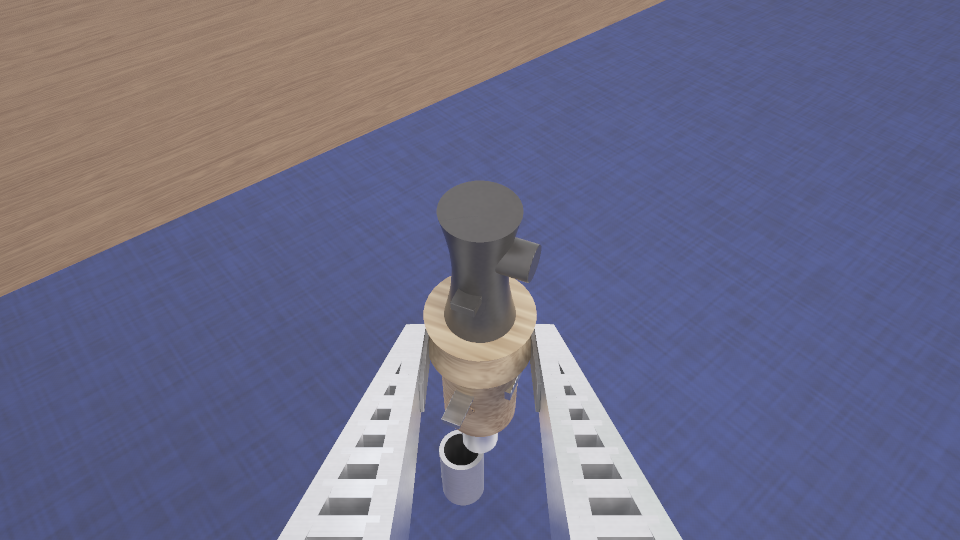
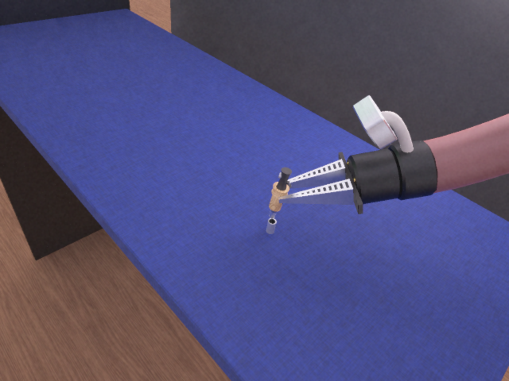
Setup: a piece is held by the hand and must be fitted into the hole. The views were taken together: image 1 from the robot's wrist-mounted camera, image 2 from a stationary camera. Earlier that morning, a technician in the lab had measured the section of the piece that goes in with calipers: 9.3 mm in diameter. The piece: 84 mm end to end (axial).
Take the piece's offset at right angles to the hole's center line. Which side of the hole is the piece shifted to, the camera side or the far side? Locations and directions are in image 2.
The far side, 5 mm.
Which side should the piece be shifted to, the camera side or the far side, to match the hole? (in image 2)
The camera side, 5 mm.
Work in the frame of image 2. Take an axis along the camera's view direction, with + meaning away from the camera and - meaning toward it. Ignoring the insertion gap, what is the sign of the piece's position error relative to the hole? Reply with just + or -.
+
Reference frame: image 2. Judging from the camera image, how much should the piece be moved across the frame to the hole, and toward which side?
2 mm toward the right
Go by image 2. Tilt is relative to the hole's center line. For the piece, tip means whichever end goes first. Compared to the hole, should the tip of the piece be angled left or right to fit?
Right.
